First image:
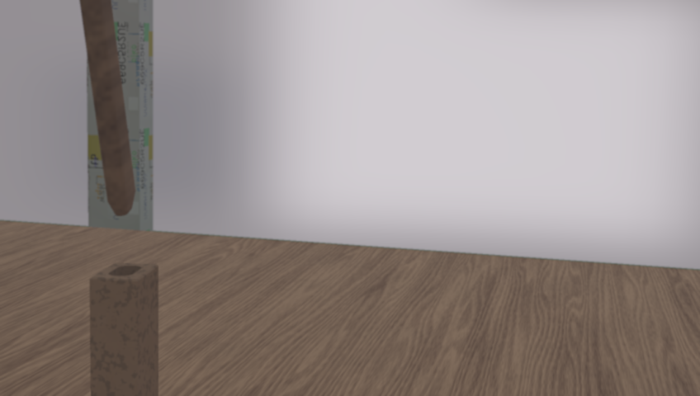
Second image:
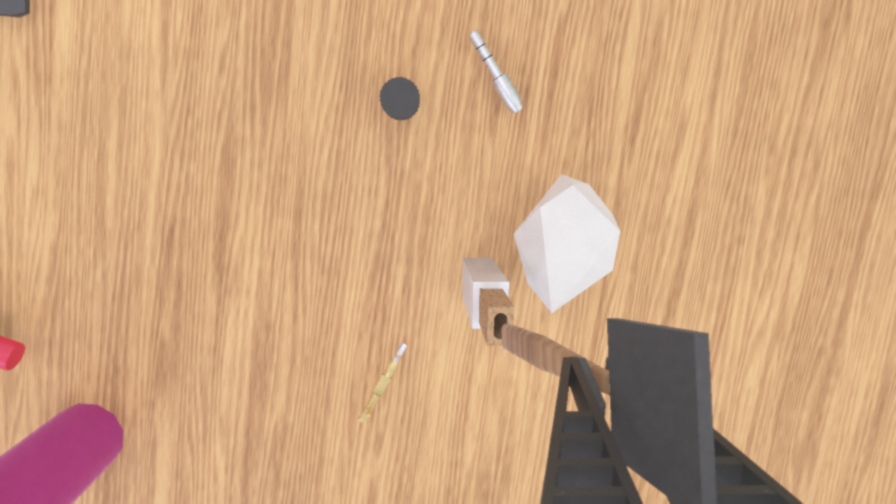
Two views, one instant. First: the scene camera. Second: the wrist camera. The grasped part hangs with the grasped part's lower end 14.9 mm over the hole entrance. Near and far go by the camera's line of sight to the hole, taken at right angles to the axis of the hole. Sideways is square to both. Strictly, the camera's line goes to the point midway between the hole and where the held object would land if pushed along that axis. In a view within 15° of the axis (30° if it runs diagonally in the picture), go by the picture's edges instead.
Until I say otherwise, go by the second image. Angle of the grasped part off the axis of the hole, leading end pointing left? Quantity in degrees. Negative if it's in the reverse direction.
8

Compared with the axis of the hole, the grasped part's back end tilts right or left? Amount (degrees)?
8 degrees right

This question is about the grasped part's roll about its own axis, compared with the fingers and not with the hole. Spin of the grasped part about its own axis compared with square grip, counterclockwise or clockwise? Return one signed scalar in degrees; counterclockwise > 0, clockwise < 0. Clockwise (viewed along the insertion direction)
1

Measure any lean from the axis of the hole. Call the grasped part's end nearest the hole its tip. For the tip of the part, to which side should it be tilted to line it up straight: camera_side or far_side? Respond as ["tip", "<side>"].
["tip", "camera_side"]

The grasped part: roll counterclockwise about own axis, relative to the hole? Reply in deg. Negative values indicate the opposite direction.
1
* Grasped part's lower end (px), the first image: (123, 211)
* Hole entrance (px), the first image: (125, 270)
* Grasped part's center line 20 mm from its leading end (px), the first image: (113, 132)
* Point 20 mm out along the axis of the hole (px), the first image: (124, 190)
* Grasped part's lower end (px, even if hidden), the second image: (505, 335)
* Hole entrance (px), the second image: (500, 326)
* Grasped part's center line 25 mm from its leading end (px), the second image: (519, 341)
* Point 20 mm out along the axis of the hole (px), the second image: (507, 339)
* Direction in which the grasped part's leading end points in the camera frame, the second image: [-0.12, 0.05, 0.99]
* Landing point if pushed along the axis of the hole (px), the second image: (501, 326)
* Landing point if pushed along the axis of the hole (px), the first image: (124, 270)
